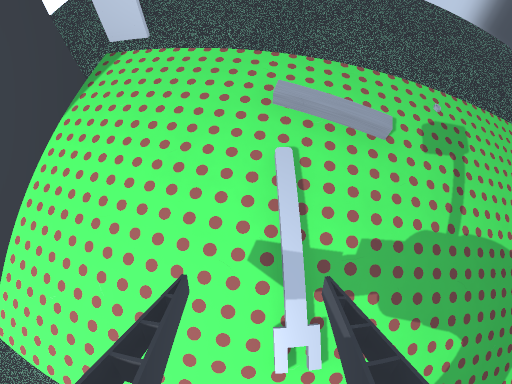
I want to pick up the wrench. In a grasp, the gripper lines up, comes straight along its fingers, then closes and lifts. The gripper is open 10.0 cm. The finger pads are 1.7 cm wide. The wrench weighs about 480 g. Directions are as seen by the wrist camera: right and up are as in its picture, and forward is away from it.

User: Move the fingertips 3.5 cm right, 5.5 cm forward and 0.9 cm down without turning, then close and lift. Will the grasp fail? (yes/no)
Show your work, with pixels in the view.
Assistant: Open fingertips: (240, 273) and (342, 272)
Their height above the table: 0.9 cm
Way in: clear.
The fingers overlap it by 1.0 cm from their tips.
Width at the pads: 2.0 cm
Once gripped, the pads press on it head-on.
Weight: about 480 g
Center of mass: (292, 263)
The pads can hold that.
Answer: no
